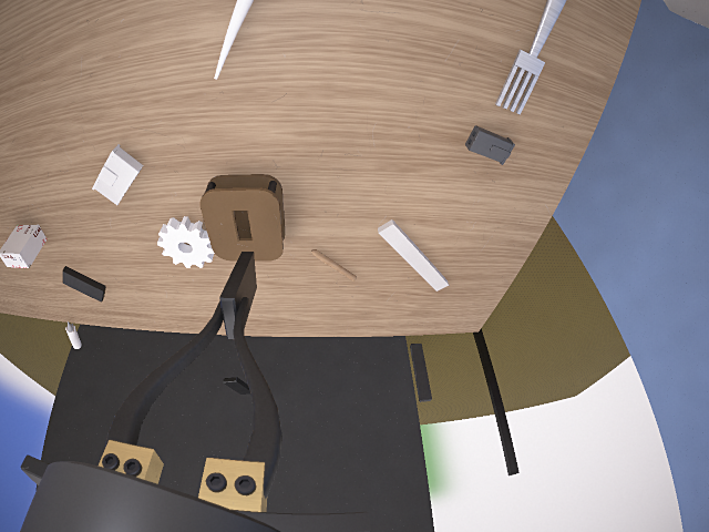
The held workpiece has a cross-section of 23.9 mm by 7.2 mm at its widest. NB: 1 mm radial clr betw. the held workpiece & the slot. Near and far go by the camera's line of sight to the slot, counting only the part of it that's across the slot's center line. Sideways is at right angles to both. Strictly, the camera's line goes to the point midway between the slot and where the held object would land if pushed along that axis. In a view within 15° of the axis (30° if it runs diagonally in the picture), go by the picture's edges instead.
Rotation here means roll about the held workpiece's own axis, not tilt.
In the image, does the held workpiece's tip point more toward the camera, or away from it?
away

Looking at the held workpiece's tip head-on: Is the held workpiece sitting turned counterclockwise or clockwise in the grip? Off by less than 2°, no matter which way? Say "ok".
ok
